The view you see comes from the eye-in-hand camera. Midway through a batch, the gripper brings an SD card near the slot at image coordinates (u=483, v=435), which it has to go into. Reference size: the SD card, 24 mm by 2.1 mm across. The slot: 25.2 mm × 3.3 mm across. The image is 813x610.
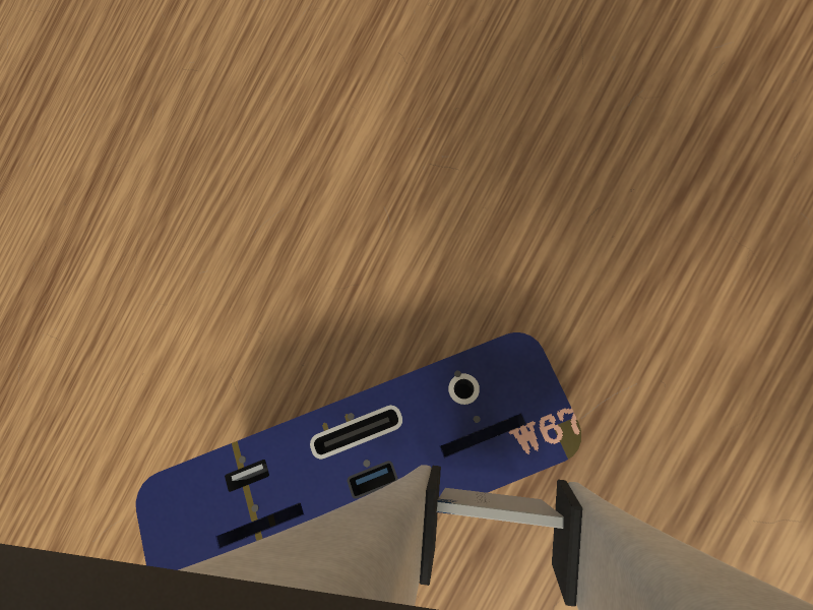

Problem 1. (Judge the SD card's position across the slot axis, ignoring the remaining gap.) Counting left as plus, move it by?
0.7 mm

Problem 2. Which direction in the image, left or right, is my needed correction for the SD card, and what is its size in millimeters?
Left, 0.7 mm

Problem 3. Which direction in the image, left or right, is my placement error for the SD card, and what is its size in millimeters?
Right, 0.7 mm

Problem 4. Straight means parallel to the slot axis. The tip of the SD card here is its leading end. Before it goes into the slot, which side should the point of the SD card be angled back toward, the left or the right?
It should be angled back toward the left.

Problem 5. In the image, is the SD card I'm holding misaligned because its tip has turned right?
Yes

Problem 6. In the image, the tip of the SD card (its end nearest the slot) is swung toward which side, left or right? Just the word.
right

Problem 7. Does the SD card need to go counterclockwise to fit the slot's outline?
Yes

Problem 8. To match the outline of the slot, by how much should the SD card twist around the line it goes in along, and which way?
Anticlockwise, 27°.

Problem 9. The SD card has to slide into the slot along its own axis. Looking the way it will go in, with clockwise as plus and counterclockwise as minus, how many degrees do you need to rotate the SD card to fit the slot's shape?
-27°

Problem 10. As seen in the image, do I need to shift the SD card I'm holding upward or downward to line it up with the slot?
upward
